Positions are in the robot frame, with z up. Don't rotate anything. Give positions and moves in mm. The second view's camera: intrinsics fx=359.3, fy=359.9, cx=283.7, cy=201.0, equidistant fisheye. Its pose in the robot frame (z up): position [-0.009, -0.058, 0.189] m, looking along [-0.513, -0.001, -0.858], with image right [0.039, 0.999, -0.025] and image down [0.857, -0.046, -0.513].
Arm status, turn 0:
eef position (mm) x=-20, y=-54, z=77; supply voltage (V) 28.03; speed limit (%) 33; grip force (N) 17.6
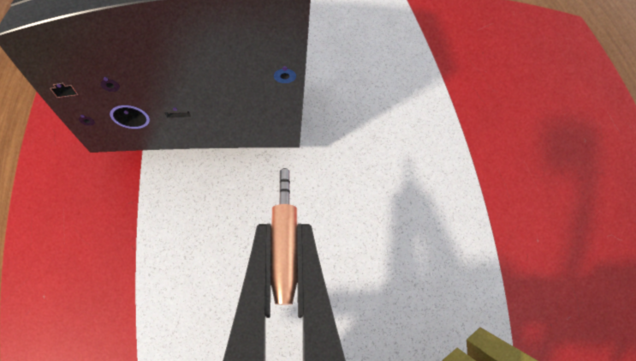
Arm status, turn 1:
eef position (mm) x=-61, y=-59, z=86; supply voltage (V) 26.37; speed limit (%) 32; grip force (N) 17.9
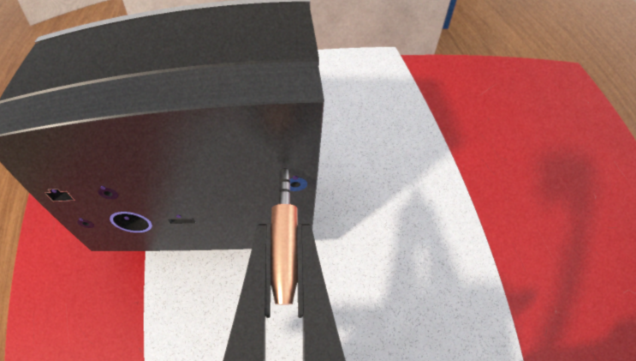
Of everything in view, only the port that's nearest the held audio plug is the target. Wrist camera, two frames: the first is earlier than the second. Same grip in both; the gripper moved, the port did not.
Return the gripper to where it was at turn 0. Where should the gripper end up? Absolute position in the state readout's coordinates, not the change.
x=-20, y=-54, z=77
